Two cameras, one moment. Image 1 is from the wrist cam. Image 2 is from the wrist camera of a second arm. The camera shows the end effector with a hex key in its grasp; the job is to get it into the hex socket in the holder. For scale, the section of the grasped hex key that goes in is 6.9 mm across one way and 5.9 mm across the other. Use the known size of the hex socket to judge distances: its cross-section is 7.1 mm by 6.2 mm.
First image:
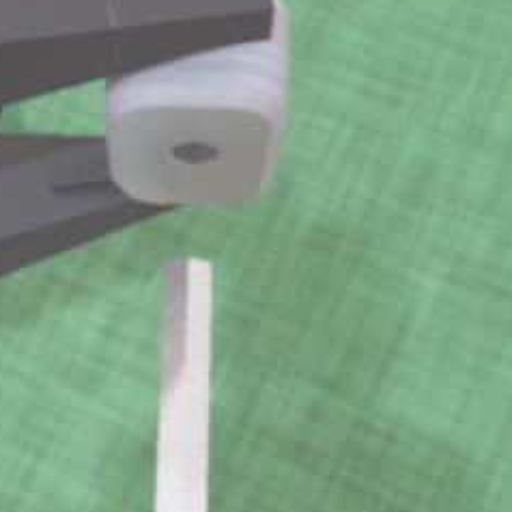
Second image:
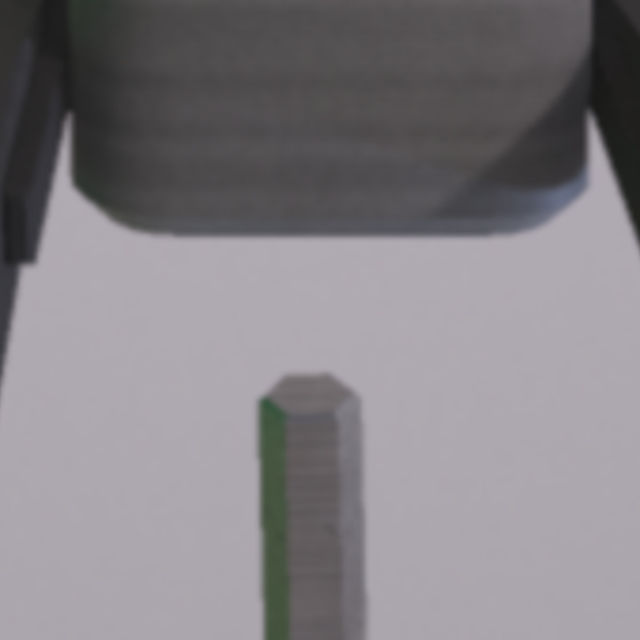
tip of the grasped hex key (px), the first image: (187, 264)
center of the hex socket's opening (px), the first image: (194, 156)
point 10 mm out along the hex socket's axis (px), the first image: (191, 226)
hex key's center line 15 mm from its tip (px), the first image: (184, 375)
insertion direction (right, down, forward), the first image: [0.06, -0.95, 0.31]
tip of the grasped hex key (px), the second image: (309, 393)
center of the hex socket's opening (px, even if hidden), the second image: (345, 175)
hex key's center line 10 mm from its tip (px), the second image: (312, 539)
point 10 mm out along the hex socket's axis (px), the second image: (345, 324)
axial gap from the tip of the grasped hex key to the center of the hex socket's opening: 14.5 mm
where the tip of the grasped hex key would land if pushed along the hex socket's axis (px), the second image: (309, 177)
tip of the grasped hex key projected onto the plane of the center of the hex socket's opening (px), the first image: (191, 164)
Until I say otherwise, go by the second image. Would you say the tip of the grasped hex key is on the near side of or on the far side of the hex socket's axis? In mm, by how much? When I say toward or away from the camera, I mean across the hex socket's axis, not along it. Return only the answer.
0.4 mm to the near side
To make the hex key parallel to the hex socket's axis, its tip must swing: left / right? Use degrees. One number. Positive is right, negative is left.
1.4
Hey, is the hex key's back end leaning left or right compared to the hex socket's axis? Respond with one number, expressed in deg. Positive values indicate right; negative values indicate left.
1.4
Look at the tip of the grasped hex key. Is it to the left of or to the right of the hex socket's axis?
left
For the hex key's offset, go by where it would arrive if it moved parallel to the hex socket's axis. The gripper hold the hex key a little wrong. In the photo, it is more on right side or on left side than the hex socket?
Left side
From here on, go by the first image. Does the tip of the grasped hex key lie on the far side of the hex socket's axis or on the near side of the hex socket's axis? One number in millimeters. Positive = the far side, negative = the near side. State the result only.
2.4
